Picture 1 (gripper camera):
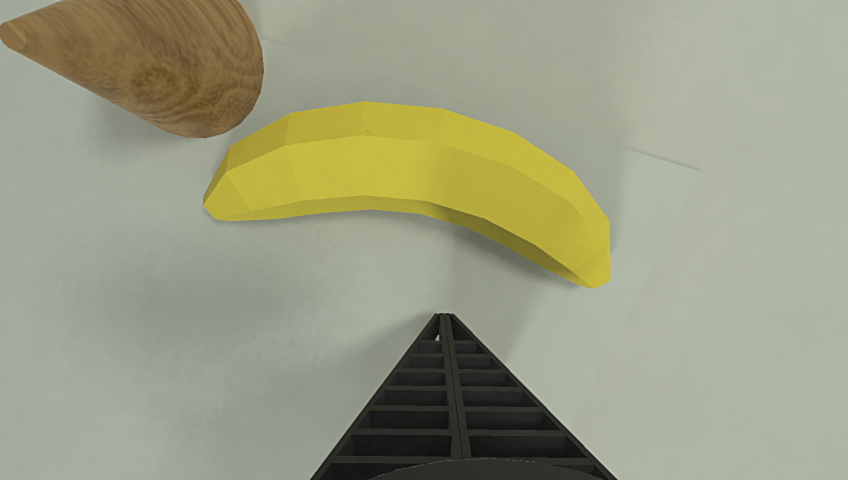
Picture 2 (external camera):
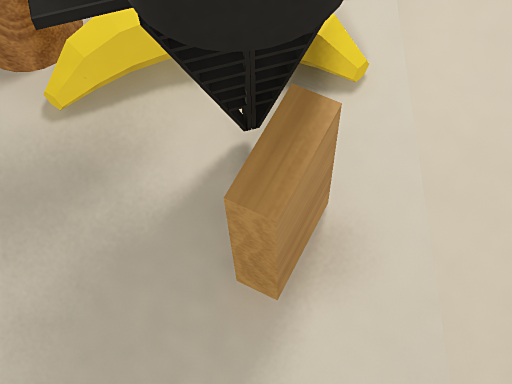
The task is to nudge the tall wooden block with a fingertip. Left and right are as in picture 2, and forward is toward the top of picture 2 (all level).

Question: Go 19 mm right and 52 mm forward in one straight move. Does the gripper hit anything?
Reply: Yes
